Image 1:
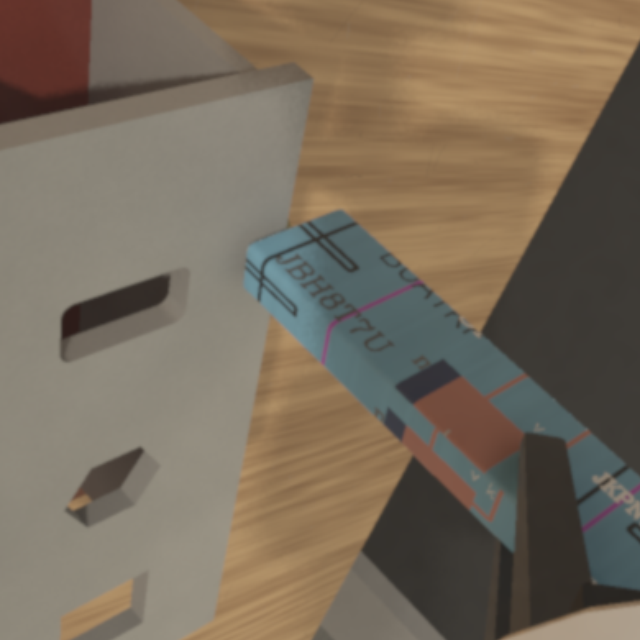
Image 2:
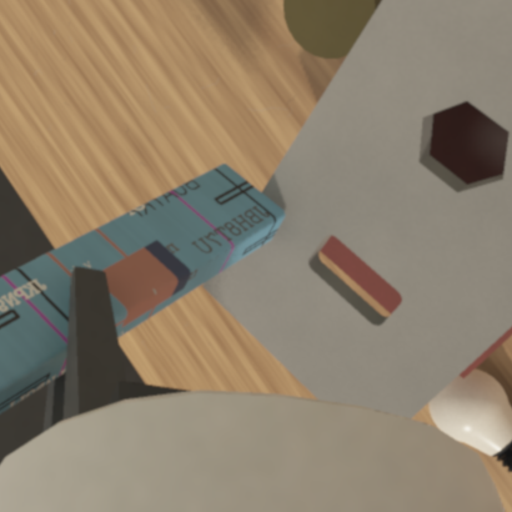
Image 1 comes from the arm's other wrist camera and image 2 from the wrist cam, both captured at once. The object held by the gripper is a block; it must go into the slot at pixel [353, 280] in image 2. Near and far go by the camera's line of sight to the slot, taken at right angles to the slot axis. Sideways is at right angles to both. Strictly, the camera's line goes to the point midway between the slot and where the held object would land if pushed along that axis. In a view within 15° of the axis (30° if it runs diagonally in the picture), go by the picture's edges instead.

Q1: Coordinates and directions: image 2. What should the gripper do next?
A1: Turn the block 3 degrees clockwise, as seen from its back end. Move the block 25.7 mm toward the bottom of the picture and 10.0 mm to the near side. Then guide it straight in.
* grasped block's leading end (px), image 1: (290, 244)
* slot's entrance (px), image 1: (126, 314)
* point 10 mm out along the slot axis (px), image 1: (169, 359)
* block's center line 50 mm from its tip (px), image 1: (519, 459)
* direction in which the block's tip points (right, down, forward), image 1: [-0.70, -0.62, 0.36]
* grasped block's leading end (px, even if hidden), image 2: (248, 200)
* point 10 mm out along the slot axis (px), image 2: (327, 300)
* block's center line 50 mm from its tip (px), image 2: (89, 291)
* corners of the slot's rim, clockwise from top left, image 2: (329, 231), (405, 298), (377, 329), (305, 263)
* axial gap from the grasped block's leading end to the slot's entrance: 0.2 mm
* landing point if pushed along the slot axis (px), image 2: (249, 200)
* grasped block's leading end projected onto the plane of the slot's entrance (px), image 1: (289, 243)
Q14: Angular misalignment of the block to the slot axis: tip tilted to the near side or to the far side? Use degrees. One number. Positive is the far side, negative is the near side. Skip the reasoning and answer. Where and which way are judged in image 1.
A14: -1
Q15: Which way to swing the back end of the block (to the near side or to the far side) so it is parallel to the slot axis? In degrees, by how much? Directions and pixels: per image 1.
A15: near side, 1 degree
